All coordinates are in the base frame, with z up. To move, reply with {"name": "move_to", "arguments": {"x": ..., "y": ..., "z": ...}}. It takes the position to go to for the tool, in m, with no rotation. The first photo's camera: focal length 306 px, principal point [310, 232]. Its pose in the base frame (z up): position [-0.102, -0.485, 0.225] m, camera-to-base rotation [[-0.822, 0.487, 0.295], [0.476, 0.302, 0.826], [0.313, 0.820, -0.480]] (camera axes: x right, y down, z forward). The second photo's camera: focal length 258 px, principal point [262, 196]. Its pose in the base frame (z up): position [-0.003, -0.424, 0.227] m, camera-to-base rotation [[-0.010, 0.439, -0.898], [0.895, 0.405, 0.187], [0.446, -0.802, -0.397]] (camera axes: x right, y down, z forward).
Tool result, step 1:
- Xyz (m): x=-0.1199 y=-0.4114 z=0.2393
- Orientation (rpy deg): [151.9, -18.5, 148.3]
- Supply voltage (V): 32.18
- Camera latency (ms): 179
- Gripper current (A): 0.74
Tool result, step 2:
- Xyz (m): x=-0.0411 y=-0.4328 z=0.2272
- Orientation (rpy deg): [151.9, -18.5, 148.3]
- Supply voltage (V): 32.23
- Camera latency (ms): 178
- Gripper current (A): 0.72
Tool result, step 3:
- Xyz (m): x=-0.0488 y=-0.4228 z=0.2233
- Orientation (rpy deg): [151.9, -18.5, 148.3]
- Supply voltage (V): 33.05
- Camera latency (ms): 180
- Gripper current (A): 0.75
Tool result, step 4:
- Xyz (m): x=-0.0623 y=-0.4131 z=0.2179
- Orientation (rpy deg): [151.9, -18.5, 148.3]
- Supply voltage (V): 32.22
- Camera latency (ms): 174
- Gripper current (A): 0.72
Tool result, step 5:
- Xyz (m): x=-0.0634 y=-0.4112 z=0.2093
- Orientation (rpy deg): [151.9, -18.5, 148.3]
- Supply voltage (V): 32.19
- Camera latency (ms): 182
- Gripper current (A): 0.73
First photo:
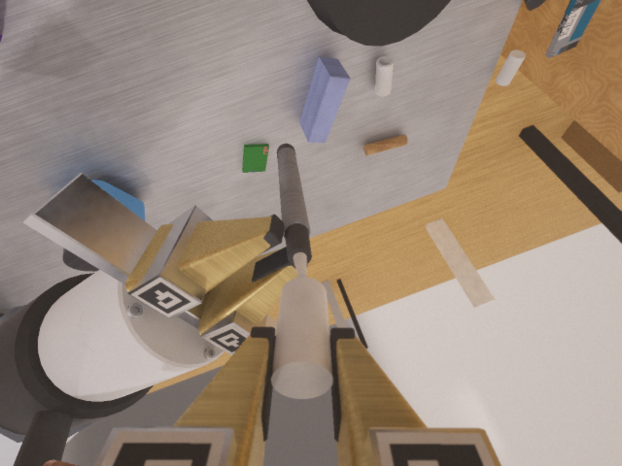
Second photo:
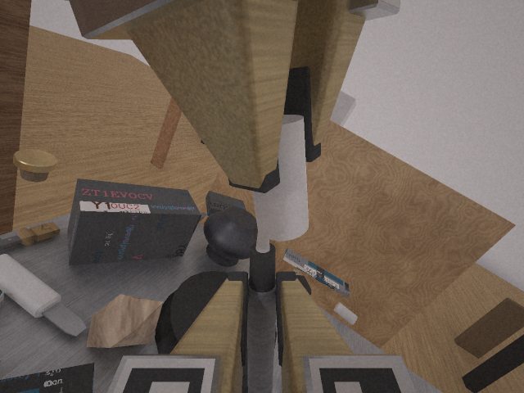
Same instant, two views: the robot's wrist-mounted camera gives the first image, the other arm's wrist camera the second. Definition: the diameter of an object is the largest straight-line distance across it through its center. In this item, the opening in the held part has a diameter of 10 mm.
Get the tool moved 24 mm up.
{"name": "move_to", "arguments": {"x": -0.0634, "y": -0.4112, "z": 0.2333}}
